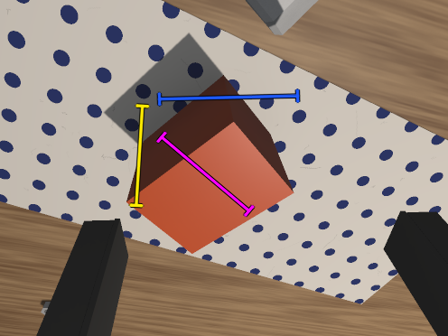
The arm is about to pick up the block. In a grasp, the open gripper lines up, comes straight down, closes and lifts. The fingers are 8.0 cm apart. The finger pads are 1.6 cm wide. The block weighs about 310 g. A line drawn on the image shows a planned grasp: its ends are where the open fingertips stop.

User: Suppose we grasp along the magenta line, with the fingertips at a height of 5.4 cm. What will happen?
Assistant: It's held firmly, and lifts cleanly.
